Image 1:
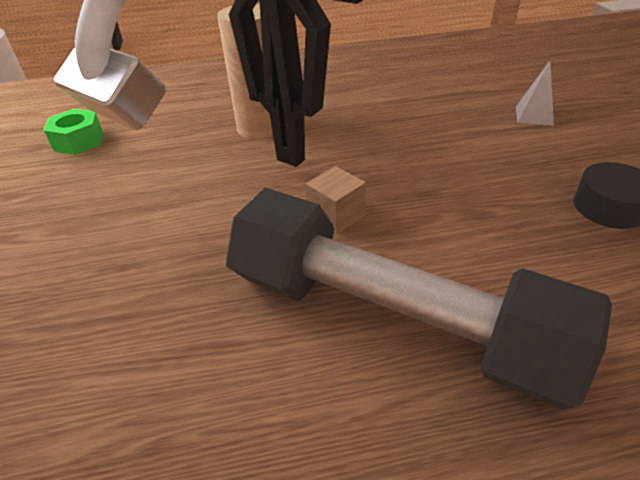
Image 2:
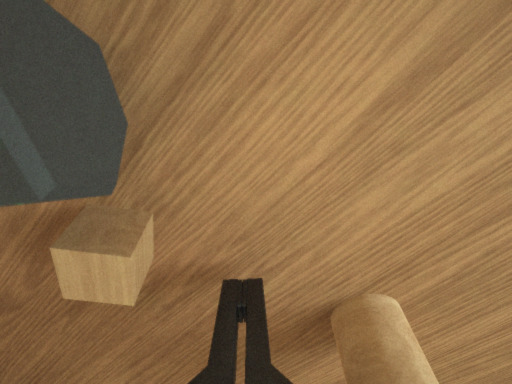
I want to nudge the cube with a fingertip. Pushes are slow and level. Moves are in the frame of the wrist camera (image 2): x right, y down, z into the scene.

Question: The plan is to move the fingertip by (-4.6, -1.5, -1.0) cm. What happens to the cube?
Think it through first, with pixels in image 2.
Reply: The push goes from (243, 287) to (135, 260).
In image 2, it goes mostly left.
The center of mass is at (110, 253).
The push's line passes through the center of mass.
Pushing left, through the center of mass, slides it with almost no turn.
Answer: It slides along with almost no turn.

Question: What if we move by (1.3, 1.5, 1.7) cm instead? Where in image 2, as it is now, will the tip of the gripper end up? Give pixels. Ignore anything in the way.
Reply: (269, 305)
